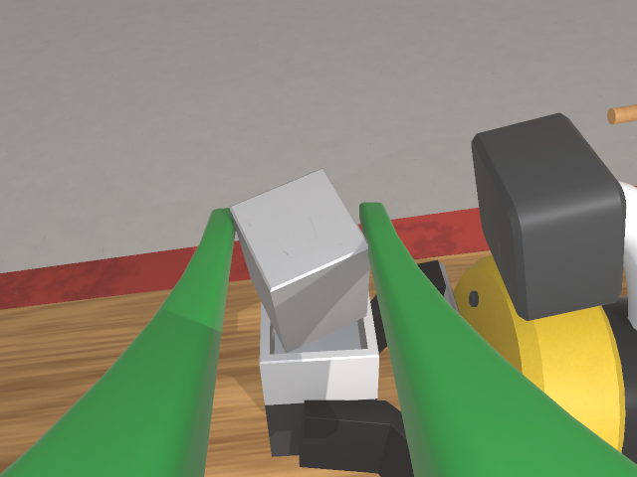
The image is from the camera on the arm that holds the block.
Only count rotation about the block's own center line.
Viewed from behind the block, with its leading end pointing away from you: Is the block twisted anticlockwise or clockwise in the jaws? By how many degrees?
23 deg anticlockwise
